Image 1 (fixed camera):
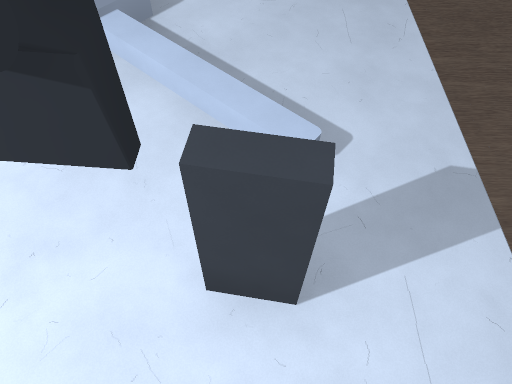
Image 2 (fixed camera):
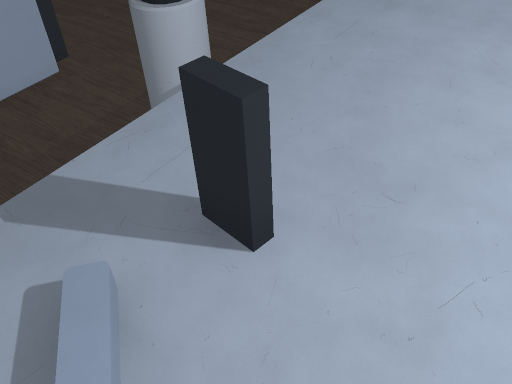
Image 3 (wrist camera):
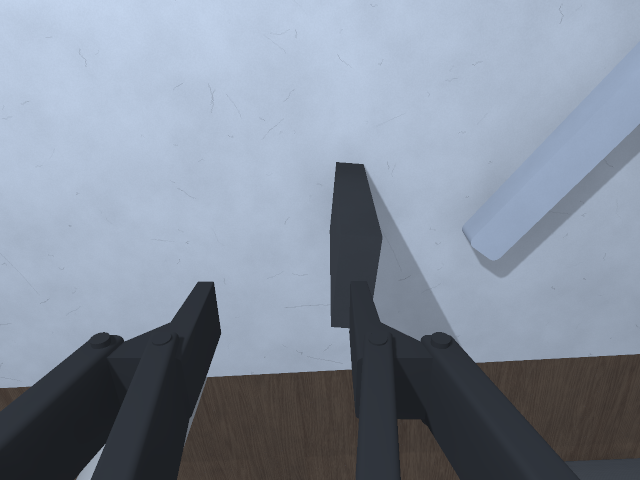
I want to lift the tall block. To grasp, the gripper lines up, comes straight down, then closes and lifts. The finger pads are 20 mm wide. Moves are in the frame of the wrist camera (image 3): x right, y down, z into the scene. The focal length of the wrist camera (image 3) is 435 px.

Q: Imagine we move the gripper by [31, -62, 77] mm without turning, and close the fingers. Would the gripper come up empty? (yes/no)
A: yes

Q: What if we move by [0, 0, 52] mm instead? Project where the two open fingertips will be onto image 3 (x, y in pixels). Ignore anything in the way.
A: [245, 289] and [341, 289]

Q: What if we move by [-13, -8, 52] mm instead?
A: [215, 271] and [310, 271]

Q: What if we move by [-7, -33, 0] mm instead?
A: [196, 205] and [328, 204]
